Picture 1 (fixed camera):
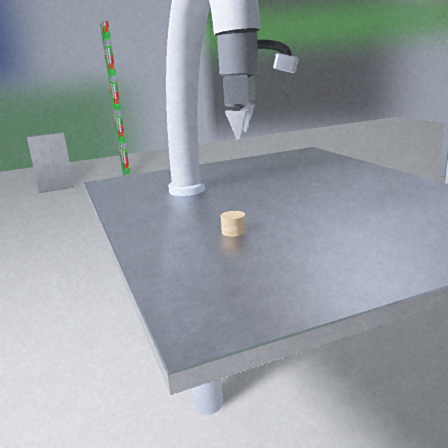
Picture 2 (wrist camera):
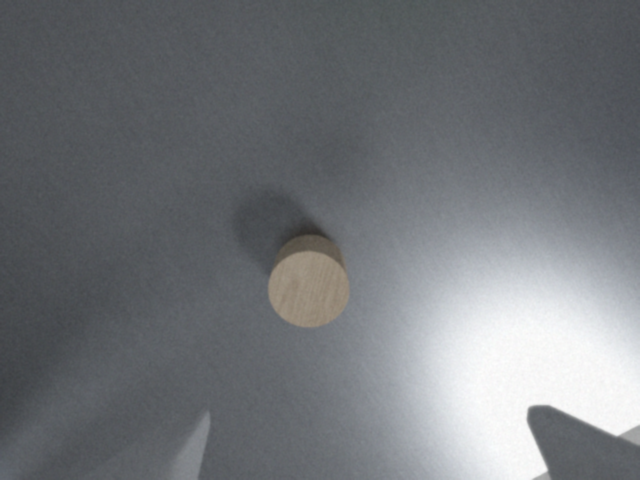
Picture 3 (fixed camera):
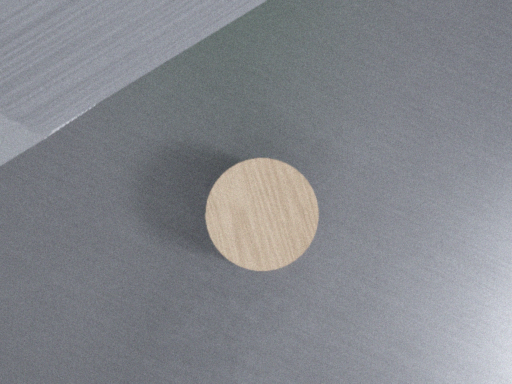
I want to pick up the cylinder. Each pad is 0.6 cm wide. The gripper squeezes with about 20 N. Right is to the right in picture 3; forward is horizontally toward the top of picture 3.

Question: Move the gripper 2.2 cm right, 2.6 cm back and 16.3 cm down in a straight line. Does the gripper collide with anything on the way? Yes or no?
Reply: Yes
